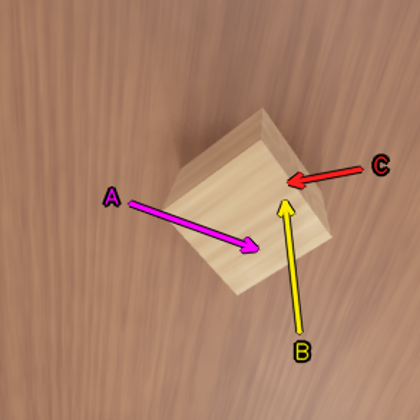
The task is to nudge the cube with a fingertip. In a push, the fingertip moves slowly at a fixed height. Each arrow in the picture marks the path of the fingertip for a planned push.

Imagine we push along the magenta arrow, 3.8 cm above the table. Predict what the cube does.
It slides, and turns counterclockwise by about 25° (seen from above).

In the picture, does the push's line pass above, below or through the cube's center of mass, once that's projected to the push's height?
Below it

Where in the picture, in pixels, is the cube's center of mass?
(250, 200)

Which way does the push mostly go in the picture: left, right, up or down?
right

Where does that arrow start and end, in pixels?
From (131, 203) to (255, 248)
